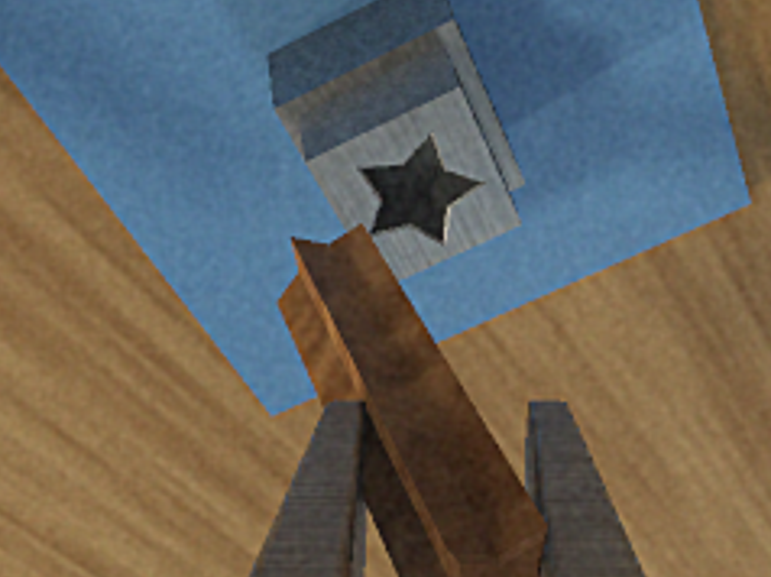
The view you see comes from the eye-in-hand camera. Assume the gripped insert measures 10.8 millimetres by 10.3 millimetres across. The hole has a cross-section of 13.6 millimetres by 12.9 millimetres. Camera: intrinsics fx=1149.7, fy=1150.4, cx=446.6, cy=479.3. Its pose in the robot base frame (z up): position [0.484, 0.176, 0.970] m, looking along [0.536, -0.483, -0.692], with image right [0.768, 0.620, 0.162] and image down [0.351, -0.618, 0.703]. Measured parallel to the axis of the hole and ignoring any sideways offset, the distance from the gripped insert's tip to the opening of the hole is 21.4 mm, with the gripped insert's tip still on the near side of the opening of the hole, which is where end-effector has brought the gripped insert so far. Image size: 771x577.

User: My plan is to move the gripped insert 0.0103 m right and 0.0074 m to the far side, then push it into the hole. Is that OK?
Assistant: Not yet. Swing the gripped insert's rear end 11 degrees left and 3 degrees to the far side, pivoting on its leading end. Roll it 23 degrees counterclockwise, as seen from its rear end. Then make that move, and slide it straight in.

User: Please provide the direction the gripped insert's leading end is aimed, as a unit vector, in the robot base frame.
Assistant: [-0.08, -0.17, -0.98]

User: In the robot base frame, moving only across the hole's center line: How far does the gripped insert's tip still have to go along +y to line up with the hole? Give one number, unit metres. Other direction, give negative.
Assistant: 0.0025

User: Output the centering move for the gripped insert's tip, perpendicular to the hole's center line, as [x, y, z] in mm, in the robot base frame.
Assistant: [12.4, 2.5, 0.0]

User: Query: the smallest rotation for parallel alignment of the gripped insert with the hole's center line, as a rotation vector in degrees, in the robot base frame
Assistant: [10, -5, 0]

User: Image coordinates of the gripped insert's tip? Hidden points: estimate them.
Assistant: (330, 272)

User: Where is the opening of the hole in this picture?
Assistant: (417, 194)

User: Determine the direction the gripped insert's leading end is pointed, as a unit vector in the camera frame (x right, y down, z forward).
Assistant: [-0.33, -0.61, 0.72]

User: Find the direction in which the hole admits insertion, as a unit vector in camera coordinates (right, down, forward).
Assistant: [-0.16, -0.70, 0.69]

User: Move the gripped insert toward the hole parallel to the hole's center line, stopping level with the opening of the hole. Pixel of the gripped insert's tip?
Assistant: (311, 154)
